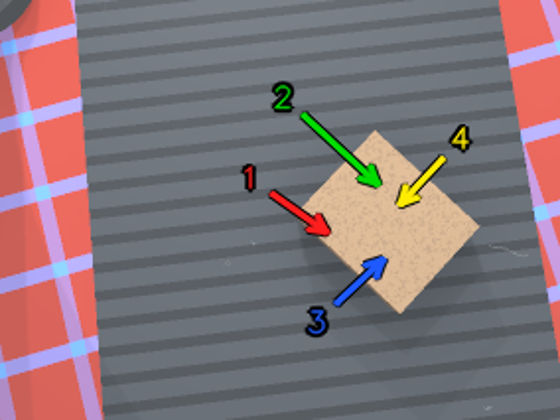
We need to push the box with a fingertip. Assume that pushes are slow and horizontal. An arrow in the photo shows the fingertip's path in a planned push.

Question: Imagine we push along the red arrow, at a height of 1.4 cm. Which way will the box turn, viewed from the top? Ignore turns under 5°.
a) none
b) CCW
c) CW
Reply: b
